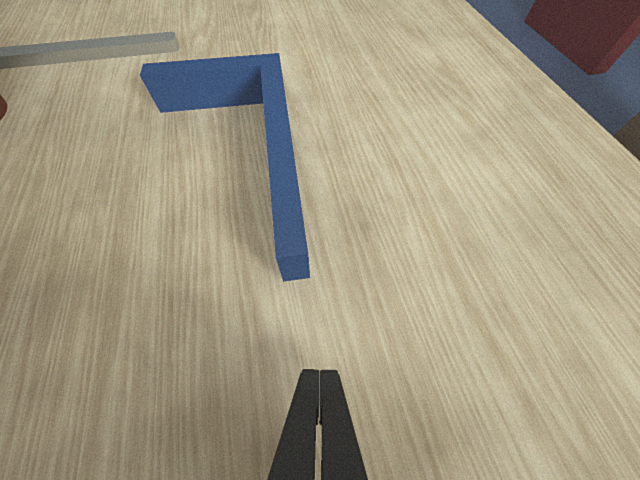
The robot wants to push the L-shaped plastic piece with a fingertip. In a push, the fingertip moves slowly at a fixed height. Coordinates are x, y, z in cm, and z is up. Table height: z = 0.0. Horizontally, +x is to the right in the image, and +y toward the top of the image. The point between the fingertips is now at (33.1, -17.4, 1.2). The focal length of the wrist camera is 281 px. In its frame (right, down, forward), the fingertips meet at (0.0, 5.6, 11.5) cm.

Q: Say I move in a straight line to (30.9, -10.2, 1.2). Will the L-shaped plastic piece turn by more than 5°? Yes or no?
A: No

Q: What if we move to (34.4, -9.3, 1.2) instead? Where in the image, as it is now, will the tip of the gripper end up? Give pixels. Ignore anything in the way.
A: (343, 213)
